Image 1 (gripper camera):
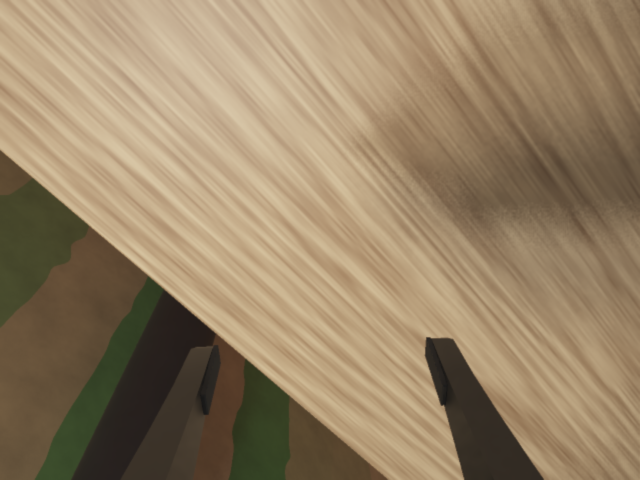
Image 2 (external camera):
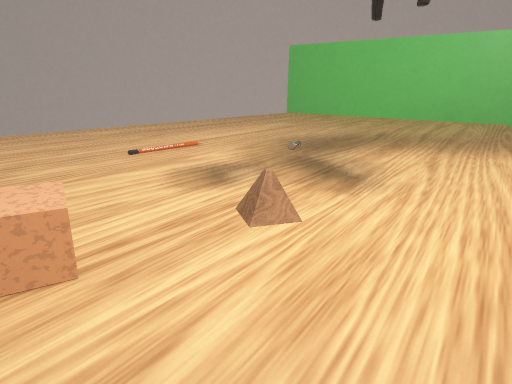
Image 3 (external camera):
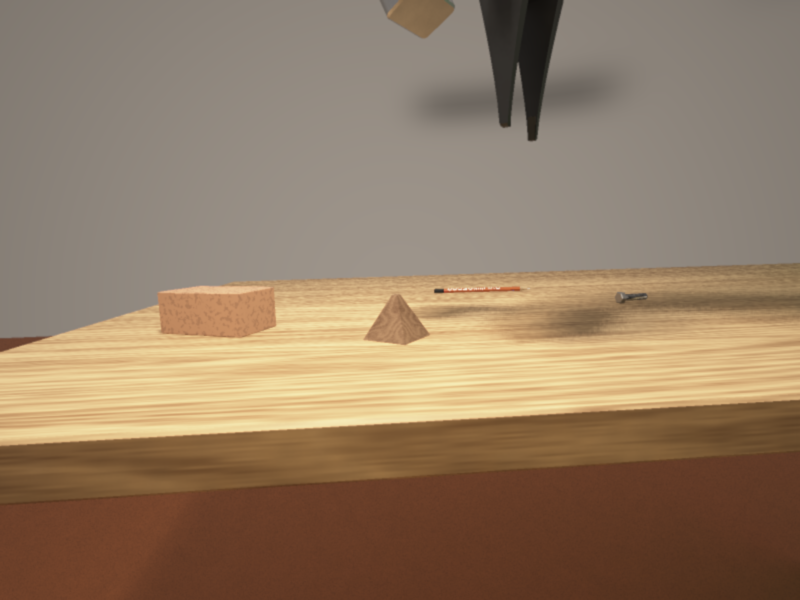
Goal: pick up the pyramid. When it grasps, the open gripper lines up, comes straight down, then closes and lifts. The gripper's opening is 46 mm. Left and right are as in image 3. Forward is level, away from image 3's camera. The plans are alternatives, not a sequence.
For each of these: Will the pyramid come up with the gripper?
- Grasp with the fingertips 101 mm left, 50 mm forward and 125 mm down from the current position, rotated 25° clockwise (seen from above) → No
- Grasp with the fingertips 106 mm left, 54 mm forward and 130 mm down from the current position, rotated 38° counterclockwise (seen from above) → No
